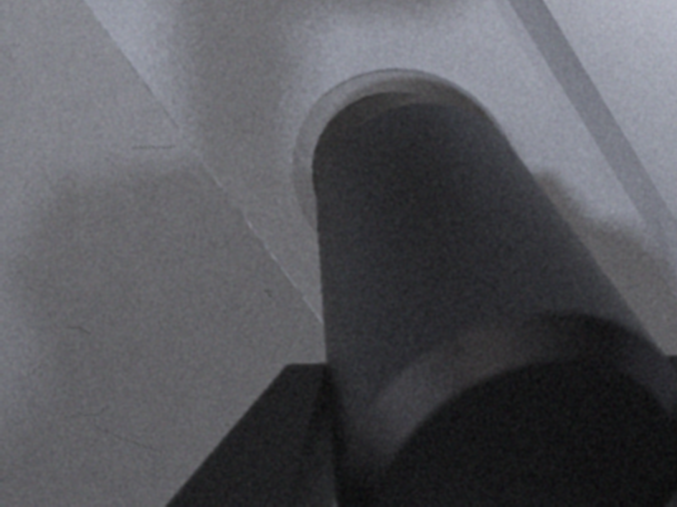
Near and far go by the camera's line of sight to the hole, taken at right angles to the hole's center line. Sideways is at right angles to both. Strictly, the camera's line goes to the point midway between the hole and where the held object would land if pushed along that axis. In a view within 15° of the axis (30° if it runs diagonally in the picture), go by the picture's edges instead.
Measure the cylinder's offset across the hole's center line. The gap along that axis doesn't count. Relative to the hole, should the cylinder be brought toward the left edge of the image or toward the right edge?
It should be brought toward the left edge.
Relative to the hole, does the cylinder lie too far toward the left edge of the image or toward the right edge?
It lies too far toward the right edge.
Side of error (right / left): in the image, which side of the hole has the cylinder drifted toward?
Right
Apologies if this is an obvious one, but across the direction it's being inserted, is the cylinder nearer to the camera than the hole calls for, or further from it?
nearer
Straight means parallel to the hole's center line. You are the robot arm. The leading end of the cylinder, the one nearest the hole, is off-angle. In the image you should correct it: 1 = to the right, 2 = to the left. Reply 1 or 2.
1
